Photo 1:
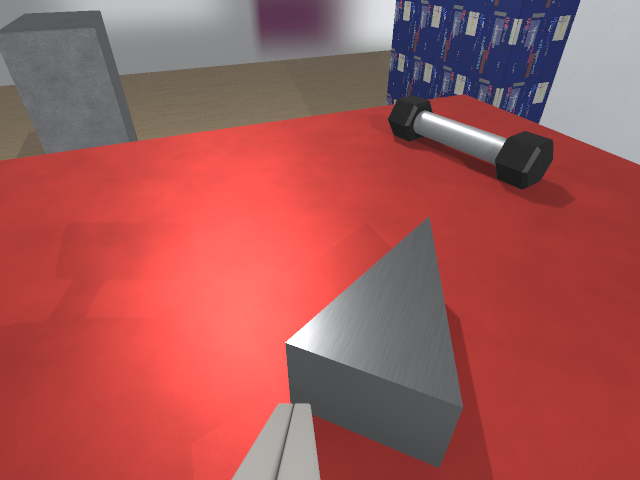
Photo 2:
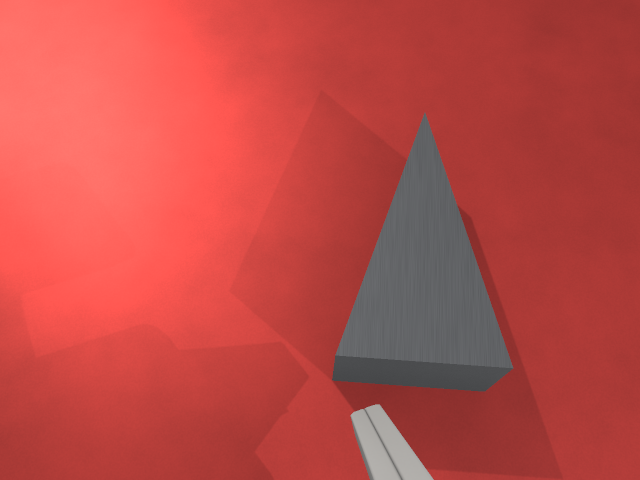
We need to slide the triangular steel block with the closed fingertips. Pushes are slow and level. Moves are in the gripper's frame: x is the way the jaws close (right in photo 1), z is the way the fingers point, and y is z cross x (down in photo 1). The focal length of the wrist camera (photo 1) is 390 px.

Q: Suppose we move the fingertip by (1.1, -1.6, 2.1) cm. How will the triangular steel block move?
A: It slides, and turns clockwise by about 5° (seen from above).

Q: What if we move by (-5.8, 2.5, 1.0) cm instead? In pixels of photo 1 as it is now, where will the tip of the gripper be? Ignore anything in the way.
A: (142, 474)

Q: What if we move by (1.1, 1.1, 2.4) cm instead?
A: (324, 419)

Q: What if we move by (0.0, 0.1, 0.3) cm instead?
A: (294, 417)

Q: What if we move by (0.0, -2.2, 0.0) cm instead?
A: (294, 355)
